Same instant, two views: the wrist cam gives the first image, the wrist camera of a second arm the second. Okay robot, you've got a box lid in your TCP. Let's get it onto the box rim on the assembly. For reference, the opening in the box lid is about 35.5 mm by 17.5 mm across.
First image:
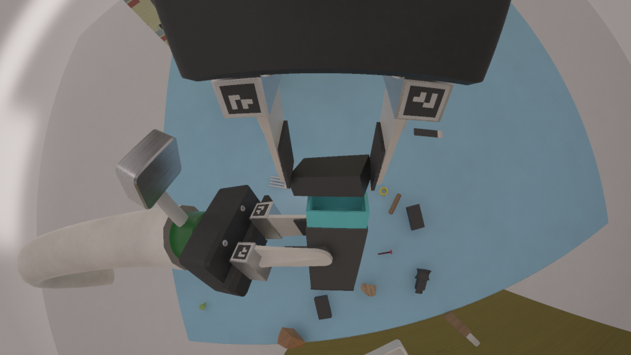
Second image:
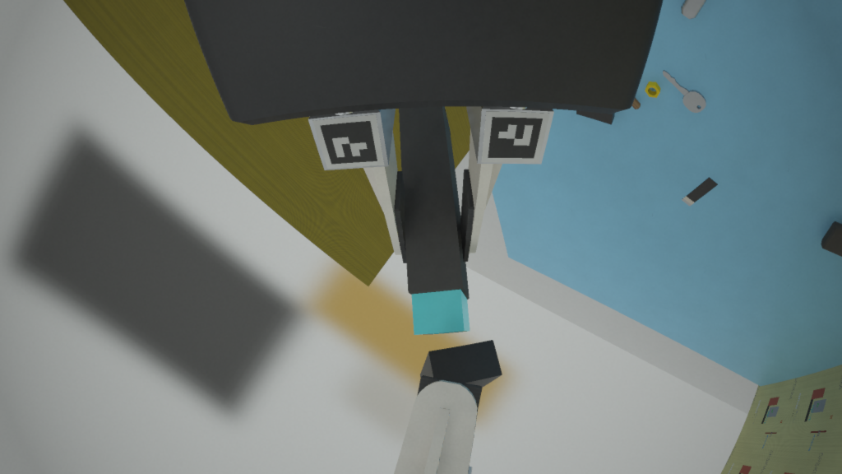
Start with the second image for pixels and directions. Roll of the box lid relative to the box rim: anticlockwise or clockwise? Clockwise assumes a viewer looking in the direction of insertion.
Clockwise
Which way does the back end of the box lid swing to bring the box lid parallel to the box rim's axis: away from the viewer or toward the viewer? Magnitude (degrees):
16° away
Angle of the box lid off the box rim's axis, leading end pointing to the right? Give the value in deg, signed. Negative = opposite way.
-8
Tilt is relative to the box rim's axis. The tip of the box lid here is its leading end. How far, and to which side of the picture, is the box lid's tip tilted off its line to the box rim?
8° to the left
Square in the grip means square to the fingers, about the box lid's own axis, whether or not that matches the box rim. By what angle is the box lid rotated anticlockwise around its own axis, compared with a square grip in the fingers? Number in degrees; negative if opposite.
-19
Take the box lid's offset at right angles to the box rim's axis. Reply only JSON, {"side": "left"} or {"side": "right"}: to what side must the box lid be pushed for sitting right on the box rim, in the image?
{"side": "left"}
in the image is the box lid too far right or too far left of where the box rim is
too far right
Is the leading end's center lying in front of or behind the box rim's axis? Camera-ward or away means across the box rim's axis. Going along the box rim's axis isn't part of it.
In front
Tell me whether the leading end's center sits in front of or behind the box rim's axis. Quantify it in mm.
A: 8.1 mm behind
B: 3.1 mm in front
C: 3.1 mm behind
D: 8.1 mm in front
B
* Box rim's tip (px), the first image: (338, 201)
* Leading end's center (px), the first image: (333, 185)
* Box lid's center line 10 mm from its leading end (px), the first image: (329, 169)
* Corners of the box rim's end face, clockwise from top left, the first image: (308, 190), (367, 191), (369, 212), (305, 211)
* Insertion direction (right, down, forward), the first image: [0.03, 0.77, 0.64]
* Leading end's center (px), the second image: (451, 359)
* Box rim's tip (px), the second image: (445, 333)
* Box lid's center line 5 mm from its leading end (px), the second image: (454, 372)
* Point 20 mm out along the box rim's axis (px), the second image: (449, 384)
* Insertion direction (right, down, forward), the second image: [-0.06, -0.95, 0.31]
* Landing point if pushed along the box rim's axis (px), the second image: (449, 332)
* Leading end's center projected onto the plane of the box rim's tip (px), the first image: (332, 198)
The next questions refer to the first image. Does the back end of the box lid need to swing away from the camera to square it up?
No
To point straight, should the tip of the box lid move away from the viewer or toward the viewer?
away
